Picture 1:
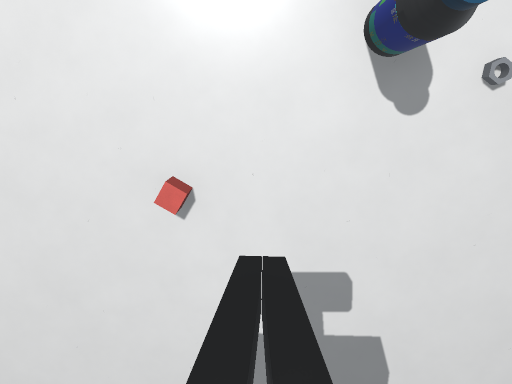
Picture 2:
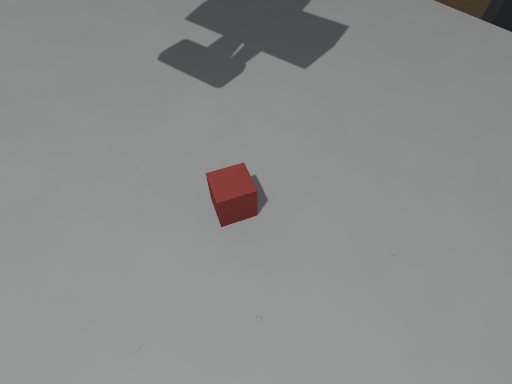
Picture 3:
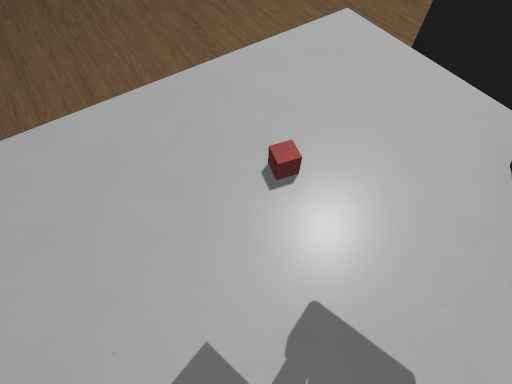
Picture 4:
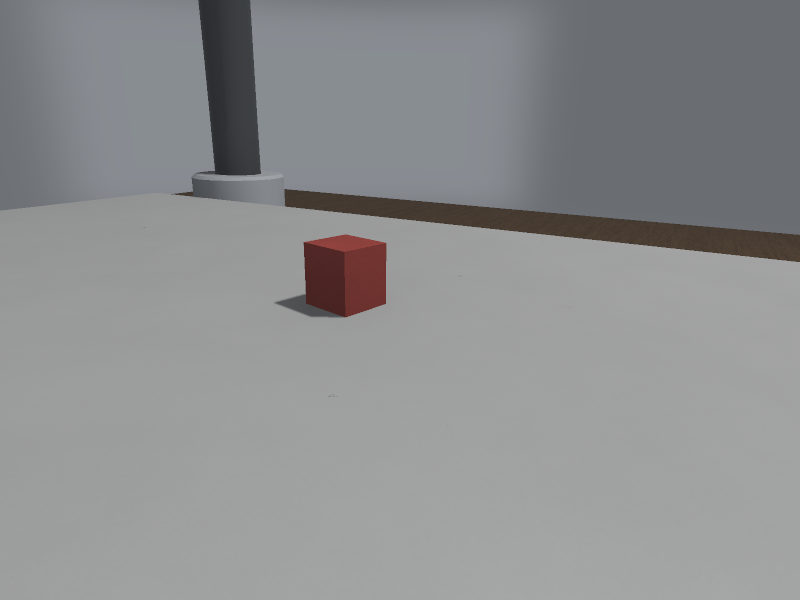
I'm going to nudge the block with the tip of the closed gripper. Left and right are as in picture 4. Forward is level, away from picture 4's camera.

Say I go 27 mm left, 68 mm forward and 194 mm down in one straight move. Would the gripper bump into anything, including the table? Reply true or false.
true
